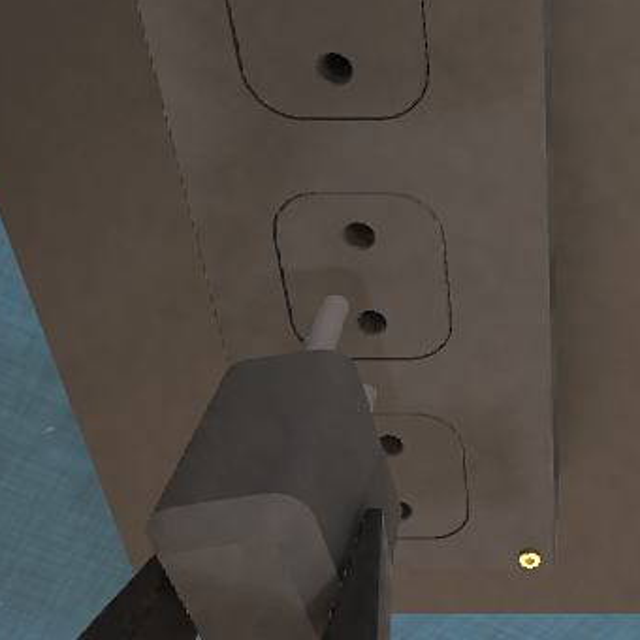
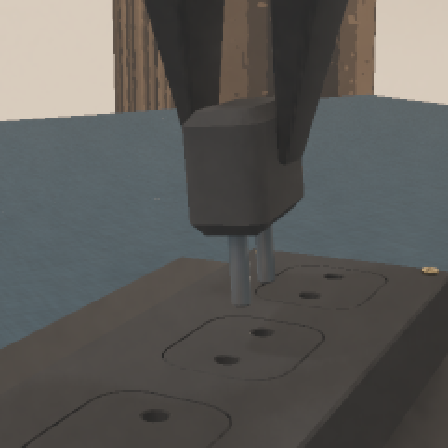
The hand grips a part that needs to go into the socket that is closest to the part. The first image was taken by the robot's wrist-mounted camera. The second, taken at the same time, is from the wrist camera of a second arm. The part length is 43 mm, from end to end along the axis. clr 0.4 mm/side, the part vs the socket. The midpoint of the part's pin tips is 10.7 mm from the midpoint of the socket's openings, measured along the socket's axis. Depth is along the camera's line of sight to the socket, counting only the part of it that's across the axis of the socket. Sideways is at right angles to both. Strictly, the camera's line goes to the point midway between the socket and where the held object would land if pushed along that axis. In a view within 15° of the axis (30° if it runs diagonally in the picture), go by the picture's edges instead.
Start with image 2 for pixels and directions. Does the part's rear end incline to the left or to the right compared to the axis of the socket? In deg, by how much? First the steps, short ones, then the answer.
Tip at [255, 292]
30 mm back along its center line: [246, 160]
If it were straight, that would be at [255, 161]
The difference has a component of 8.8 px to the left
At about 4.56 px/mm, that's 8.8 / 4.56 = 1.9 mm
Its rear end leans asin(1.9 / 30) = 4° that way, so its tip points to the right
=> left, 4 deg
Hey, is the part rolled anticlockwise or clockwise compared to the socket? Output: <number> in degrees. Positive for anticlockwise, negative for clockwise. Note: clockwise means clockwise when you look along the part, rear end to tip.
7
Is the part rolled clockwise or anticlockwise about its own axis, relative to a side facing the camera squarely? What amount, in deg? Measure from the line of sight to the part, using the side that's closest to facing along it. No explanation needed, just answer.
clockwise, 18 deg
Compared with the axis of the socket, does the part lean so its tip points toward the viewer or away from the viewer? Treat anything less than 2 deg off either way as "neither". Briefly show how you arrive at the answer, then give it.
If it were straight, the part would be seen about 73° from end-on
It's seen about 74° from end-on
Its rear end leans 74 - 73 = 1° away from the viewer, so its tip points toward the viewer
=> neither
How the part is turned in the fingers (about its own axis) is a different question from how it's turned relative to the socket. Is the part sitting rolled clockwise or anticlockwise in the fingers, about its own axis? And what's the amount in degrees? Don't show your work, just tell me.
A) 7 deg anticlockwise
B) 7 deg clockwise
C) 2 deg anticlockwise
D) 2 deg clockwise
A
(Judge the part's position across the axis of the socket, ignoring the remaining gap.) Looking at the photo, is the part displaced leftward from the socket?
No
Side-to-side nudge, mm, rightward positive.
-2.2 mm
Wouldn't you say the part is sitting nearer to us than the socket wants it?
No
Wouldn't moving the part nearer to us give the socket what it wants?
Yes
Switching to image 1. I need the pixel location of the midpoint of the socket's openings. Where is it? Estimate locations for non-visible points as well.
[365, 280]
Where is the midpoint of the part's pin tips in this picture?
[350, 348]
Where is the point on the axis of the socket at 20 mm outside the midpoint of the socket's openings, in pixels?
[326, 367]
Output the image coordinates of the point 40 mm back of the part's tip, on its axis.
[267, 608]
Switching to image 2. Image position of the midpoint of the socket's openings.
[245, 345]
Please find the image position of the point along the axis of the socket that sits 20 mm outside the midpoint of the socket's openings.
[245, 258]
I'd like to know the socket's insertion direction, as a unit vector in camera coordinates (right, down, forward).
[0.02, 0.98, 0.19]
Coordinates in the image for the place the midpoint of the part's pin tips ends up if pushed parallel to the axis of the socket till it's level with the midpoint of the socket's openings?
[254, 337]
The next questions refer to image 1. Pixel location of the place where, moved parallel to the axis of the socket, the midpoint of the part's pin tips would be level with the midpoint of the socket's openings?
[368, 304]
